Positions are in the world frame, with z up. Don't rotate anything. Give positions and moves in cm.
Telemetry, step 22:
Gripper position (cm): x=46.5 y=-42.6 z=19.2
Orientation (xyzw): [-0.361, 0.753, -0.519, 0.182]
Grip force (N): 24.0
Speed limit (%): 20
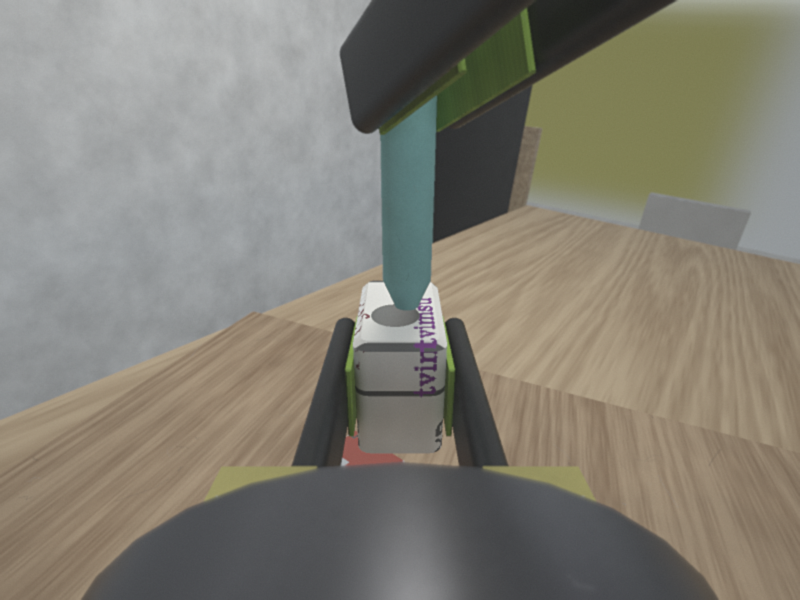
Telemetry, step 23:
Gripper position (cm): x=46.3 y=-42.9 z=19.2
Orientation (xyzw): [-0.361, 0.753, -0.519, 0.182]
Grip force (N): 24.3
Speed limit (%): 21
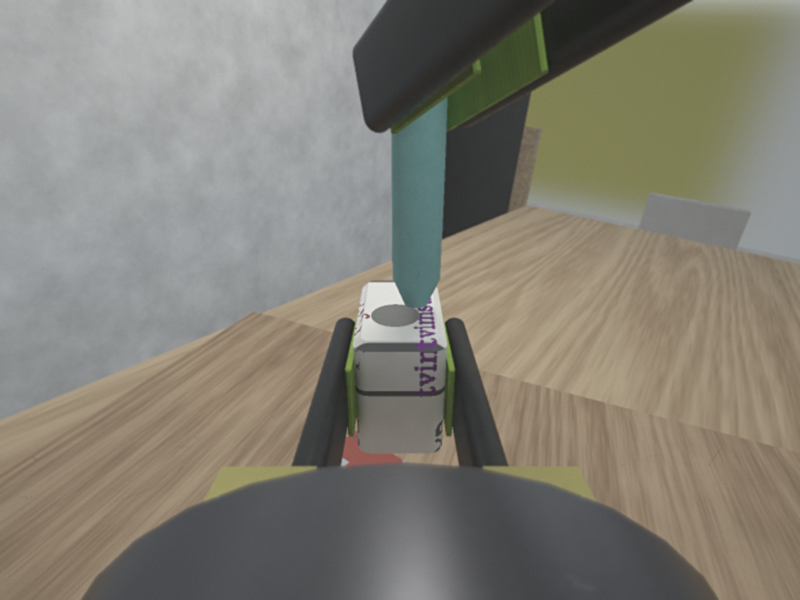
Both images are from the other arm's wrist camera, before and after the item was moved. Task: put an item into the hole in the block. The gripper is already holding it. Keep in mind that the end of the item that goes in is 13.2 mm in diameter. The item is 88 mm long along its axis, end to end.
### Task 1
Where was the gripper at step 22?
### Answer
x=46.5 y=-42.6 z=19.2
